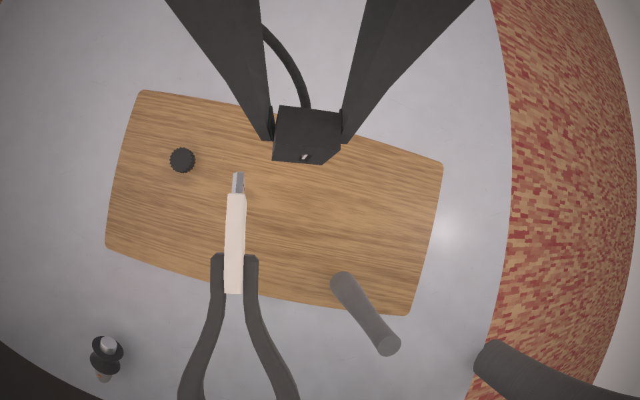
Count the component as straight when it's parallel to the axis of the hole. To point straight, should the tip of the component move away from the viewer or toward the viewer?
toward
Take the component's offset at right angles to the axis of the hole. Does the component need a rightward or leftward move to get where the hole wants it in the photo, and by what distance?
Rightward, 27.8 mm
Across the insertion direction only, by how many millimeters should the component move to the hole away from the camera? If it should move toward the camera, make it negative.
+6.5 mm
